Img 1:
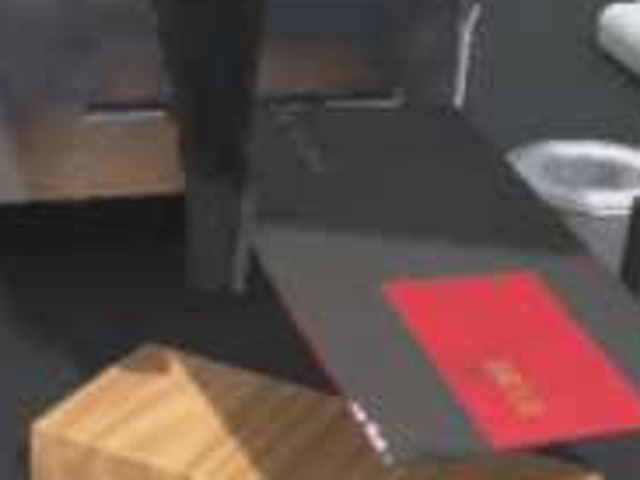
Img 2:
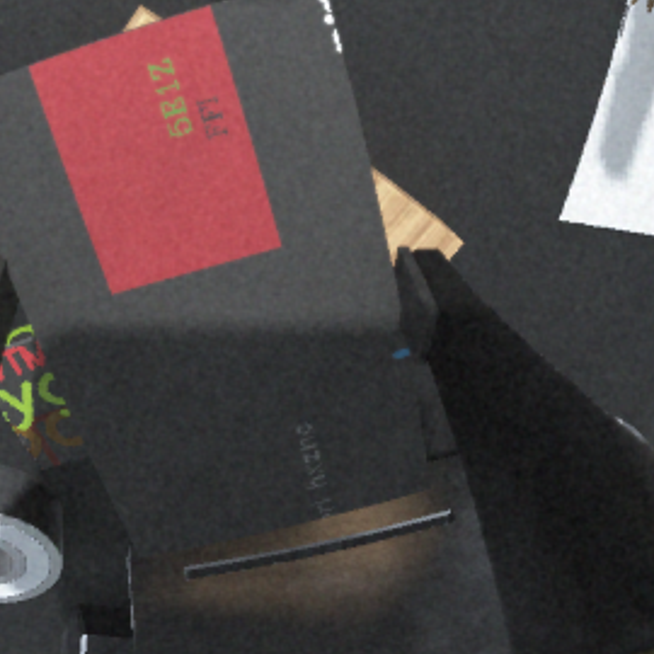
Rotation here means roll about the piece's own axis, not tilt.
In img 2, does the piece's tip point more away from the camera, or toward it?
Away
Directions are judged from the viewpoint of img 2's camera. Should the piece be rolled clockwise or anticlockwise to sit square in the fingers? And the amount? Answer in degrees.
2° anticlockwise
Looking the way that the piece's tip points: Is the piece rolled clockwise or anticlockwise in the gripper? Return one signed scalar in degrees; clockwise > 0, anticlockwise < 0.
2
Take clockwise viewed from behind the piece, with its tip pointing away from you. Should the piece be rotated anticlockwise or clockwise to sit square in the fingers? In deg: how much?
2° anticlockwise
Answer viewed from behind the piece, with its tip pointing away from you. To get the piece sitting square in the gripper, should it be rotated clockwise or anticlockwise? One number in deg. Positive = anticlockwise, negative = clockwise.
2
